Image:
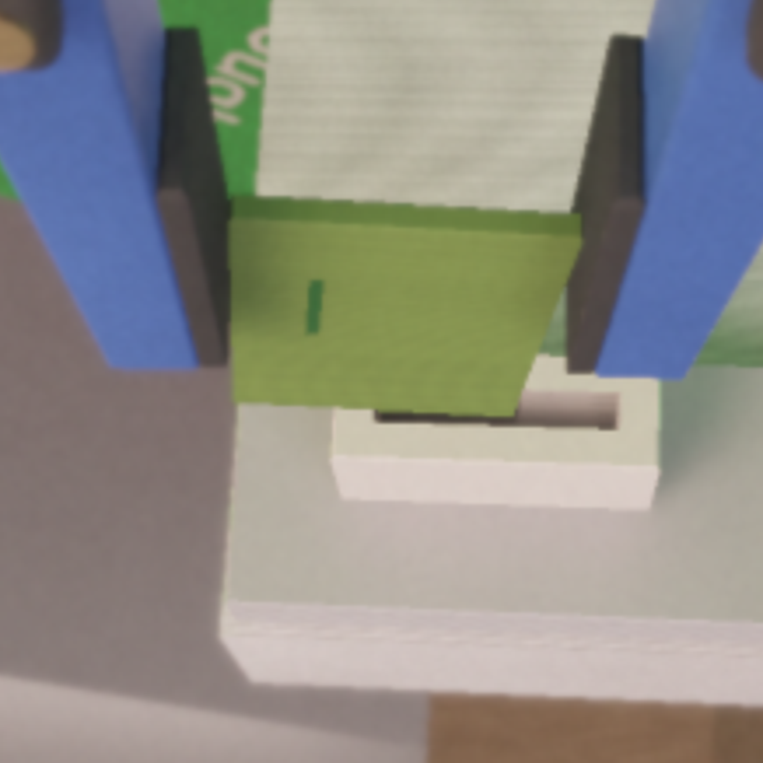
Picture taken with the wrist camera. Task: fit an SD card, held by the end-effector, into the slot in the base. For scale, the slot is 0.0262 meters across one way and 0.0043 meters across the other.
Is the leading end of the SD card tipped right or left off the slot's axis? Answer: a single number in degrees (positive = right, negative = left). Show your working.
Leading end at x=373, y=399
30 mm back along its center line: x=405, y=230
If it were straight, that would be at x=341, y=240
The difference has a component of 64.0 px right
At about 14.56 px/mm, that's 64.0 / 14.56 = 4.4 mm
Its back end leans asin(4.4 / 30) = 8° that way, so its leading end points left
Answer: -8
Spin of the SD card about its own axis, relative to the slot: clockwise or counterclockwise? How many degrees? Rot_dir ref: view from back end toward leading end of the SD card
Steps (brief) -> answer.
Across its leading end, its midline runs from x=233, y=392 to x=512, y=406
Matched to the slot, that would run from x=234, y=387 to x=512, y=411
So it's rolled about 2° counterclockwise
Answer: Counterclockwise, 2 degrees
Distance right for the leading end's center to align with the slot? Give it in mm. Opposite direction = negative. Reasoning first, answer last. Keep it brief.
Leading end at x=373, y=399, slot at x=496, y=407
Gap along the axis ≈ 33.0 mm
Pushed straight in, it lands at x=396, y=514
Its miss has a component of 109.2 px left
Scale that way ≈ 9.5 px/mm
Offset = 109.2 / 9.5 = 11.5 mm
Answer: 11.5
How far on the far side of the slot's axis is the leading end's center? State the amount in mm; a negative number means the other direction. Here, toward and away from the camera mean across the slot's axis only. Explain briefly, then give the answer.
Leading end at x=373, y=399, slot at x=496, y=407
Gap along the axis ≈ 33.0 mm
Pushed straight in, it lands at x=396, y=514
Its miss has a component of 96.3 px to the near side
Scale that way ≈ 9.01 px/mm
Offset = 96.3 / 9.01 = 10.7 mm
Answer: -10.7
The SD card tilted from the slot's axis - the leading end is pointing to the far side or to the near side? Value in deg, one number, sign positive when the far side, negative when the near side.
-1
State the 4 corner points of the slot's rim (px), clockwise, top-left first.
x=374, y=384, x=621, y=392, x=620, y=430, x=372, y=422
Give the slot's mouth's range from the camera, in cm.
18.1 cm
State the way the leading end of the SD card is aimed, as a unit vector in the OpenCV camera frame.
[-0.07, 0.25, 0.97]
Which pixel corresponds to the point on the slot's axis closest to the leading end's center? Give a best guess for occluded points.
x=495, y=270
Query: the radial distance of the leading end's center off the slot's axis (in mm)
15.7 mm
